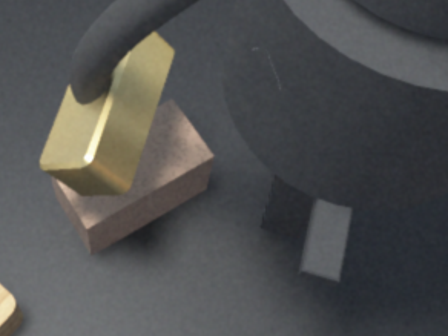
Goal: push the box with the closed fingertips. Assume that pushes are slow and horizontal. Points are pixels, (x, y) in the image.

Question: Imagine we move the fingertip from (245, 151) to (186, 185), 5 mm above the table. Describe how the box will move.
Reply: It slides, and turns clockwise by about 10° (seen from above).
